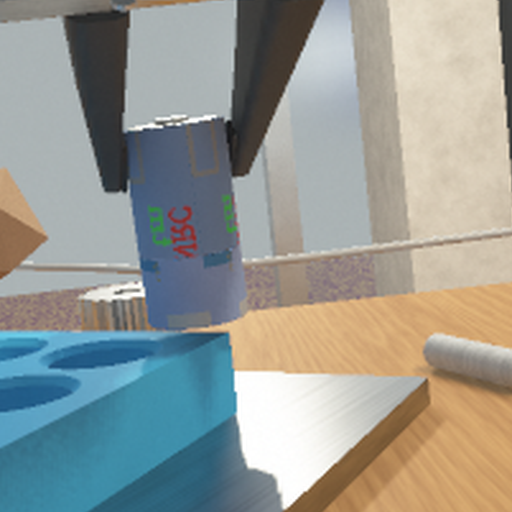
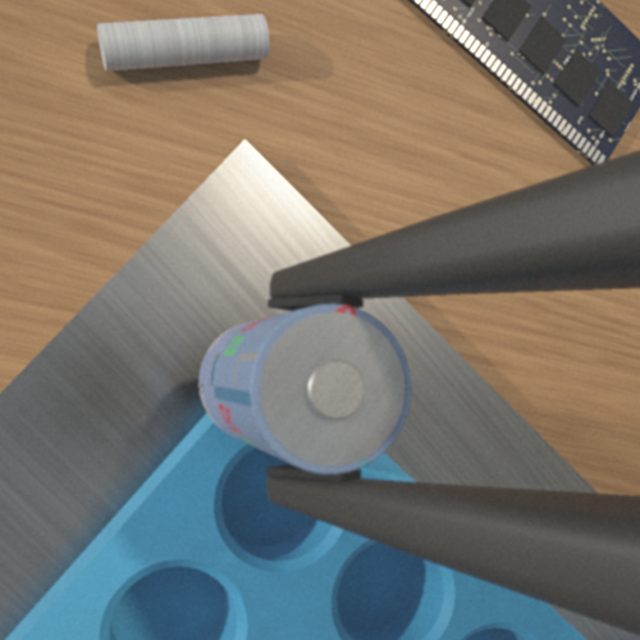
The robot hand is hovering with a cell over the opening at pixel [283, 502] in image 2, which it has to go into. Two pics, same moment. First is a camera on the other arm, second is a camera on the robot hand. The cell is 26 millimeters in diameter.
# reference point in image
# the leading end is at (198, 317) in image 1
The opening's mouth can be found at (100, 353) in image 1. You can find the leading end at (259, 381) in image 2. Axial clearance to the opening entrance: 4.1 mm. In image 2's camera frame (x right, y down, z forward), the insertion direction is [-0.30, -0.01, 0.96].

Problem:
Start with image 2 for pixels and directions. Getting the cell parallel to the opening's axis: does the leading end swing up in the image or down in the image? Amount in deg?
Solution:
down, 2°
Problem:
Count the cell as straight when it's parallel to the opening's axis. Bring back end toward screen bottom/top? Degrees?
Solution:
Toward screen top, 2°
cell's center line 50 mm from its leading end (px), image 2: (334, 389)
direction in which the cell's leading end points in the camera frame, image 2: [-0.33, -0.04, 0.94]
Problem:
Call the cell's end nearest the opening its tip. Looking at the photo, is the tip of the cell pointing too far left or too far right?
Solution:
It's pointing too far left.
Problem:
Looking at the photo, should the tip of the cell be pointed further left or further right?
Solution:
It should be pointed further right.
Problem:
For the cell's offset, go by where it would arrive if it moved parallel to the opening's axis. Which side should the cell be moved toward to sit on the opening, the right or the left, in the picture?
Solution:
right
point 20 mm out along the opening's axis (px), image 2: (306, 517)
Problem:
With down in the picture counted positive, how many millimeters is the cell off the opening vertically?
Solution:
-27 mm
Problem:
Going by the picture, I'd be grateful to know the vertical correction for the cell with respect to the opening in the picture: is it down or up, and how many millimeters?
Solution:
Down, 27 mm
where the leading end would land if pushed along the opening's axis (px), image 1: (200, 332)
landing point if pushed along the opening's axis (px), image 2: (255, 382)
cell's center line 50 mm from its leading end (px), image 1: (172, 122)
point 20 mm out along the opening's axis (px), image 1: (90, 273)
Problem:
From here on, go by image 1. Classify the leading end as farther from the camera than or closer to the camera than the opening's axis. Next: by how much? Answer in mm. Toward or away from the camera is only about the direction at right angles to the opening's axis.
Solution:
farther, 11 mm
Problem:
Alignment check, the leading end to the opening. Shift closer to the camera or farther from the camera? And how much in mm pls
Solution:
closer, 11 mm
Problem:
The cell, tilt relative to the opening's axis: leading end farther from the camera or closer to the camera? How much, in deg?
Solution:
farther, 2°
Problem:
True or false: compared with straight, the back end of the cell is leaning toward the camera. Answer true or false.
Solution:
true
